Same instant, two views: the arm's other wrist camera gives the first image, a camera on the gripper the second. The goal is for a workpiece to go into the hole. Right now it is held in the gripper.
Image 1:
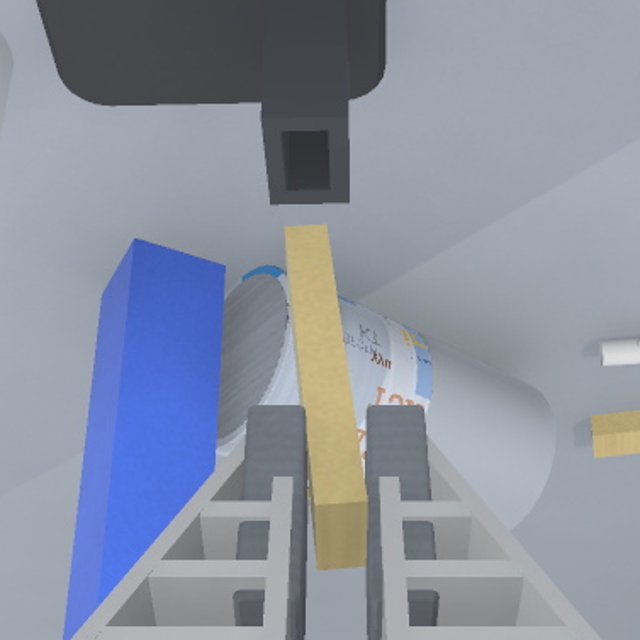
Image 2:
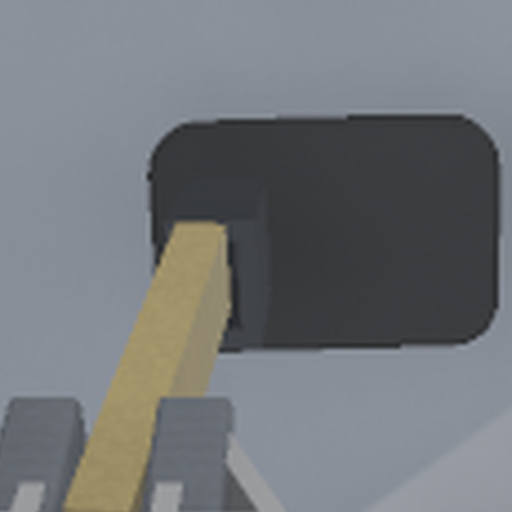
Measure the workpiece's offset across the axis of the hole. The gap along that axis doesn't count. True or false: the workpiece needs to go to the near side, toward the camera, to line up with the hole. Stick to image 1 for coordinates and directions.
True

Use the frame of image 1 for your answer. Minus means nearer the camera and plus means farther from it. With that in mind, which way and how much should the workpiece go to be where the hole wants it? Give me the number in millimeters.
-5 mm

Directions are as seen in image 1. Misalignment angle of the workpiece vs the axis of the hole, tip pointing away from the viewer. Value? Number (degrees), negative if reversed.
15

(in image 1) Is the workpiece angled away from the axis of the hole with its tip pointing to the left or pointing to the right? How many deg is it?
Left, 5 degrees

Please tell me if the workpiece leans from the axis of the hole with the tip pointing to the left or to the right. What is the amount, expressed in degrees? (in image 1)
Left, 5 degrees

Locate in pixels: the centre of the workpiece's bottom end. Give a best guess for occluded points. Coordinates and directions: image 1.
(306, 259)

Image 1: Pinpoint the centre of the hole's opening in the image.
(307, 162)

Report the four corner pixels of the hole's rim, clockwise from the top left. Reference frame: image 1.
(282, 132), (328, 131), (330, 191), (287, 191)

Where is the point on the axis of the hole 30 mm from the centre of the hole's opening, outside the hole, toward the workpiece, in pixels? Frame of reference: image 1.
(304, 374)

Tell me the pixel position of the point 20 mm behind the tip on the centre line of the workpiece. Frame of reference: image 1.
(321, 372)

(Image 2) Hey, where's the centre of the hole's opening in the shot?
(213, 287)

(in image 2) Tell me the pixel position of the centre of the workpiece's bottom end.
(203, 266)

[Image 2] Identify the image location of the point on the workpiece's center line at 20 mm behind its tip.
(164, 380)

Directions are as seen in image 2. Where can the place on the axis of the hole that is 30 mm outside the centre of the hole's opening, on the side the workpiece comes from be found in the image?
(184, 385)

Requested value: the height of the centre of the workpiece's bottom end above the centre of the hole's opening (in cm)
1.0 cm

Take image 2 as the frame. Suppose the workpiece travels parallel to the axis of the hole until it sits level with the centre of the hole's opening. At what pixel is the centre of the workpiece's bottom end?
(212, 240)

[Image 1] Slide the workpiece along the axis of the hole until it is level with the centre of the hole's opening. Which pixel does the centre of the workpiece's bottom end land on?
(307, 192)

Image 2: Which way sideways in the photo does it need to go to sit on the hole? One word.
right
